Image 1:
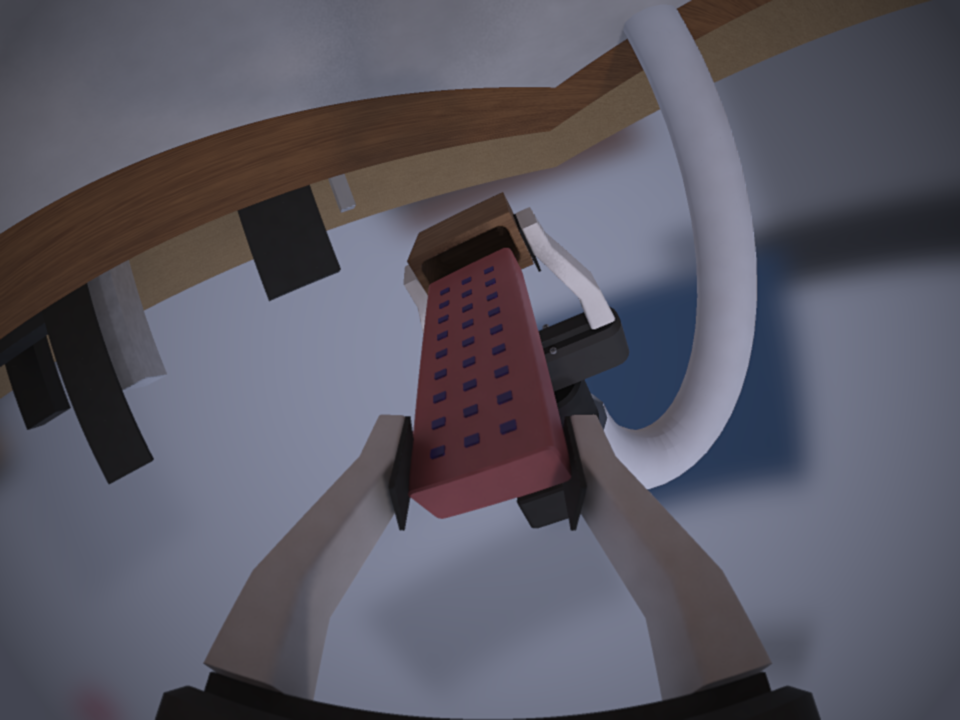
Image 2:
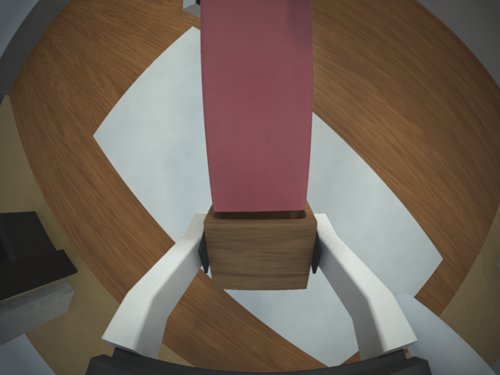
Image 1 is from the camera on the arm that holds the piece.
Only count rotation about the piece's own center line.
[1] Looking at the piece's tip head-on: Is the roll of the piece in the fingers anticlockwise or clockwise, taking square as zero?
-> clockwise

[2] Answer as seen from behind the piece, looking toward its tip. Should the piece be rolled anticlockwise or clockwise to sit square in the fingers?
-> clockwise

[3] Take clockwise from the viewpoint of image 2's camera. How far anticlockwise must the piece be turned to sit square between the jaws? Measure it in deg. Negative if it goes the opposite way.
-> -27
